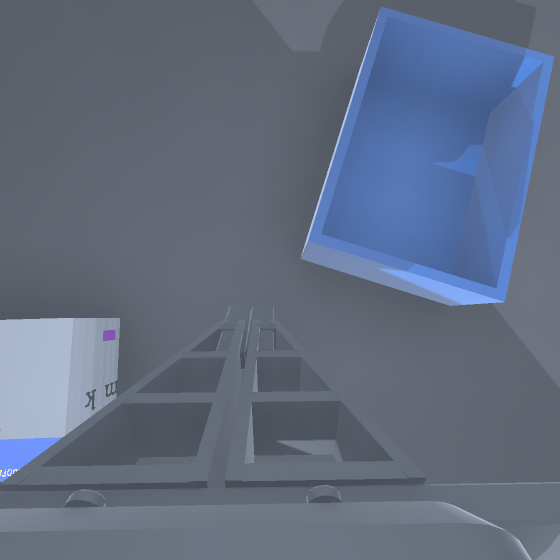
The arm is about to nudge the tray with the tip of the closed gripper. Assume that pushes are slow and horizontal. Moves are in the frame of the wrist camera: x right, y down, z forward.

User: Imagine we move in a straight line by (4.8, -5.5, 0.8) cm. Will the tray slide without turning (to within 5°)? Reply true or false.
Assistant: false

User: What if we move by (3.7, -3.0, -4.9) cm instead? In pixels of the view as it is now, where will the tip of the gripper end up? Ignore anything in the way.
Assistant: (378, 221)

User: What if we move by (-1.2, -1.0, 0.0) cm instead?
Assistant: (223, 291)

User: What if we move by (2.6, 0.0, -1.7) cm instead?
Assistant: (317, 318)
